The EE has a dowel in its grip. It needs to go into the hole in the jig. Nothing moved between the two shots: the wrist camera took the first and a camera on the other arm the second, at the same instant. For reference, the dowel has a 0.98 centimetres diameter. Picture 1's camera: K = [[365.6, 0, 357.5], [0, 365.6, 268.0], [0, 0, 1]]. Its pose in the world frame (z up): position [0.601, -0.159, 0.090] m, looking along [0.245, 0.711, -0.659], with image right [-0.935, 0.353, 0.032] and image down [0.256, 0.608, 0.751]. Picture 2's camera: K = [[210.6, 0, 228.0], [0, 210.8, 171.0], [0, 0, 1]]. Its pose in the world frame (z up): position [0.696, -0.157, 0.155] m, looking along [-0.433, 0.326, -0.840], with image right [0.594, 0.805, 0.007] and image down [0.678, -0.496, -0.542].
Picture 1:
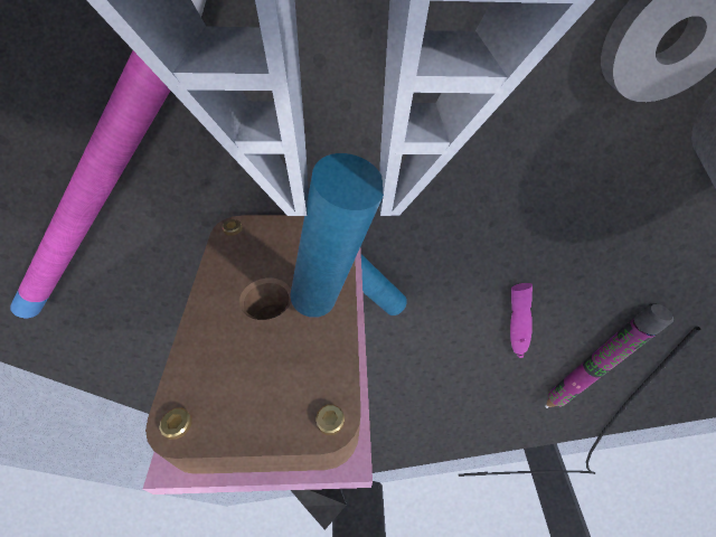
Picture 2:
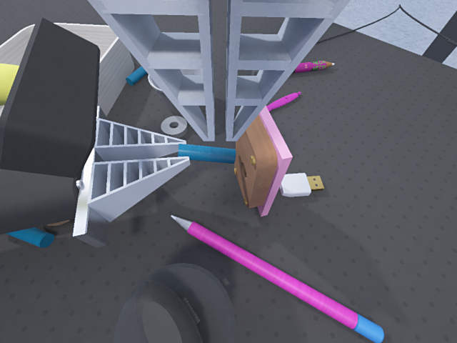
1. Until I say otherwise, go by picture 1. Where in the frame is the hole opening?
(266, 298)
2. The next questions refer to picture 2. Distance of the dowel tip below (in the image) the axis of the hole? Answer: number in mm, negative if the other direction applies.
-10.5
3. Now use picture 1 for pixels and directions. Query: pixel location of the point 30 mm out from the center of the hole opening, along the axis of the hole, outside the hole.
(236, 188)
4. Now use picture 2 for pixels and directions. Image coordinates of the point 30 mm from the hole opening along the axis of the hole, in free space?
(198, 180)
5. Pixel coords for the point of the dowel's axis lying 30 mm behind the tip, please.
(188, 152)
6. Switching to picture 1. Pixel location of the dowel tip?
(313, 296)
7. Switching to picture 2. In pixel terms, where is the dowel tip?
(234, 156)
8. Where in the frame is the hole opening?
(243, 170)
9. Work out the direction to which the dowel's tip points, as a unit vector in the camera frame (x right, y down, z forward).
[0.98, 0.08, 0.20]
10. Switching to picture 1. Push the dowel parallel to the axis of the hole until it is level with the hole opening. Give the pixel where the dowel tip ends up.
(314, 305)
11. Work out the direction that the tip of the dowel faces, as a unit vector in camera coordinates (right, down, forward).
[-0.23, 0.48, 0.84]
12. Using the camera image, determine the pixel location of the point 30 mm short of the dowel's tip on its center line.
(339, 210)
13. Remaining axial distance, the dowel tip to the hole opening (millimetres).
3.6 mm
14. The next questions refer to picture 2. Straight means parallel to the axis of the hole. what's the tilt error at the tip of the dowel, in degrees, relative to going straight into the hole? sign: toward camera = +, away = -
-3°
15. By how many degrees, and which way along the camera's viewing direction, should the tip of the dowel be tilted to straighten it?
3° toward the camera
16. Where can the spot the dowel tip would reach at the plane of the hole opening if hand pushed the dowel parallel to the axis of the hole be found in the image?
(239, 155)
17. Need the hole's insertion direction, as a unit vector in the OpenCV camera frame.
[0.97, -0.20, 0.14]
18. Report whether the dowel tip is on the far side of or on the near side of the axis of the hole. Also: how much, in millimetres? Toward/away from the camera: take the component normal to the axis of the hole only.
Far side, 4.2 mm
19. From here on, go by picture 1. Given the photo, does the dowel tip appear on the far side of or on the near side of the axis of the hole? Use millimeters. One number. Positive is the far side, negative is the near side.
-4.9
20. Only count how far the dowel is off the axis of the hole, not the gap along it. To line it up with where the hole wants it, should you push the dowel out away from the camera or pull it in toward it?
Push out
